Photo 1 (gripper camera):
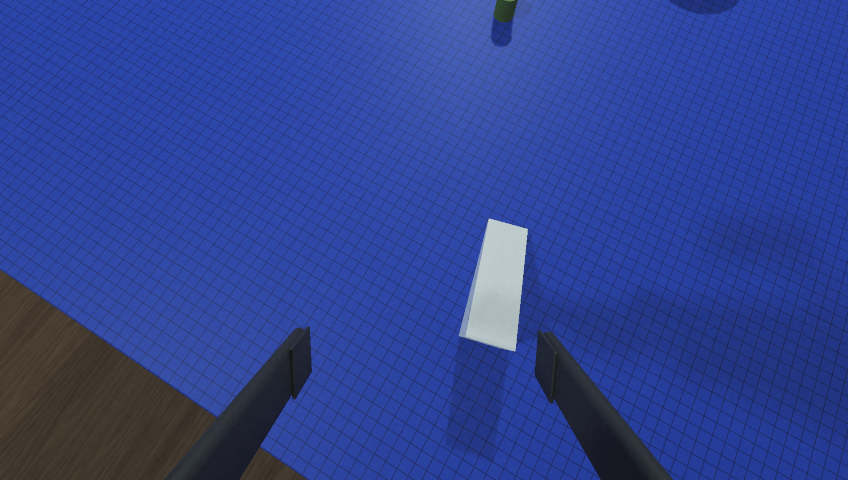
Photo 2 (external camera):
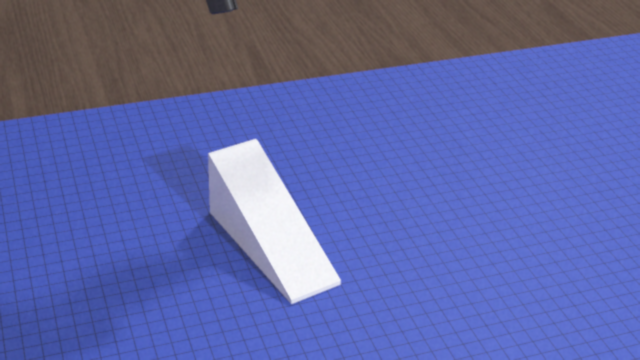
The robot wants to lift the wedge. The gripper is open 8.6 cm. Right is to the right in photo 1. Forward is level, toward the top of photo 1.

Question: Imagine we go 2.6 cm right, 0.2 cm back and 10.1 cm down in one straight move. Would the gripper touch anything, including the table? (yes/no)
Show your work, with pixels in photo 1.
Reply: Path of the gripper's tip: (423, 350) to (463, 346)
Height above the table: 13.1 cm to 3.0 cm
Nothing is in the way.
Answer: no
